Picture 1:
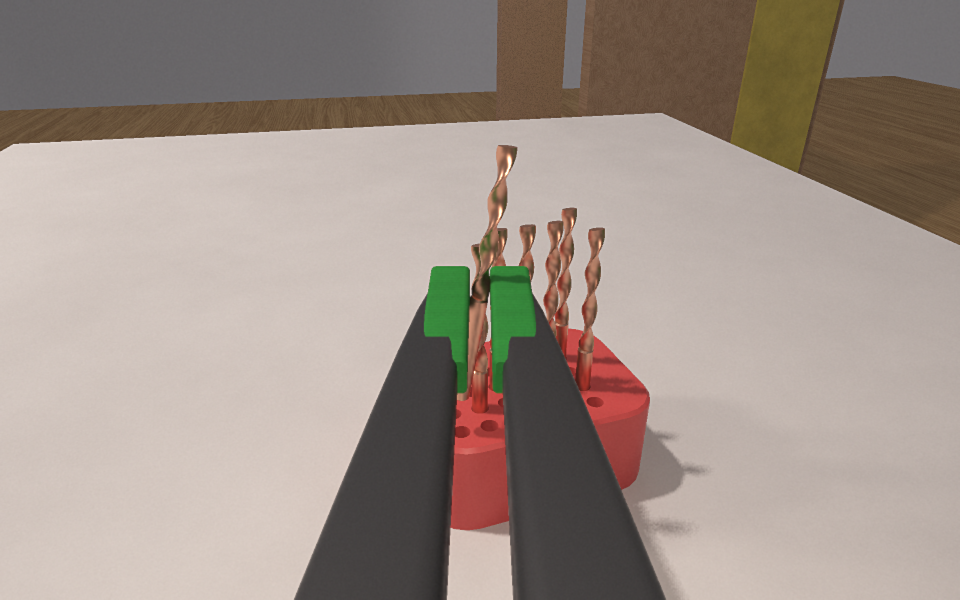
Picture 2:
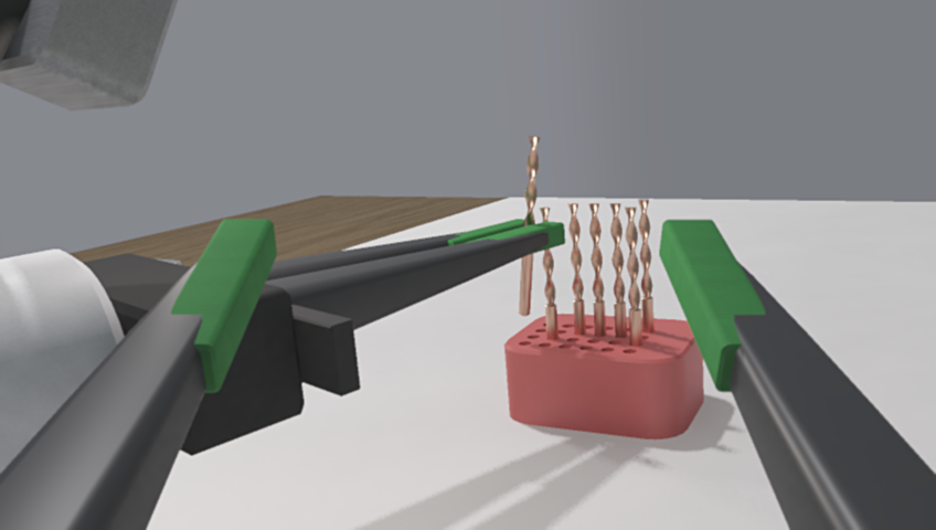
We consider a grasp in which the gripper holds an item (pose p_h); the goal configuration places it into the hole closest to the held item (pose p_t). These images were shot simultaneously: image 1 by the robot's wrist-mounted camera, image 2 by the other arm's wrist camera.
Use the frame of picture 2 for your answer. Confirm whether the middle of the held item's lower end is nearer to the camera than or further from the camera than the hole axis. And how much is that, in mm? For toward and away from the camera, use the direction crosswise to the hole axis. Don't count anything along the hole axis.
1 mm further

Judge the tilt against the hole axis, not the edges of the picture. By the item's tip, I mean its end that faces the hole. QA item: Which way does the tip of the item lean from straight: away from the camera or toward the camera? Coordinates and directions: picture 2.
The tip leans 6.7° away from the camera.

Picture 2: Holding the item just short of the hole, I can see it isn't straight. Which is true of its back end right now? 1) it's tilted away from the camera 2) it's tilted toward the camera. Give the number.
2

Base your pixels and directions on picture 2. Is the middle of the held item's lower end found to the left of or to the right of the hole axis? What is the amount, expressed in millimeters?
0 mm

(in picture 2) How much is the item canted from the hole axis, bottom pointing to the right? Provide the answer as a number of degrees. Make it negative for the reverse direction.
-6.7

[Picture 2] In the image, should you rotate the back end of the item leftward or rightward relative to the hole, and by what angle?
Leftward, 6.7°
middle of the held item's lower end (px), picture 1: (460, 396)
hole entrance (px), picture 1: (461, 431)
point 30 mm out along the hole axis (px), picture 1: (459, 332)
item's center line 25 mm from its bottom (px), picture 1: (476, 311)
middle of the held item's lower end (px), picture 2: (524, 314)
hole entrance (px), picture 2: (525, 343)
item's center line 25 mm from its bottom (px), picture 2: (528, 248)
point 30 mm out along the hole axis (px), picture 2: (519, 262)
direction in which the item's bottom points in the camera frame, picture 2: [-0.03, 0.94, 0.33]
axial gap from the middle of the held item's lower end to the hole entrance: 11 mm
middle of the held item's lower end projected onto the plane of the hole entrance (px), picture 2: (526, 342)
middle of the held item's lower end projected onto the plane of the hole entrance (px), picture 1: (461, 430)

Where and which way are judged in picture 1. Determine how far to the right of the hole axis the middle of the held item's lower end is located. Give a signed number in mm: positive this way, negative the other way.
0
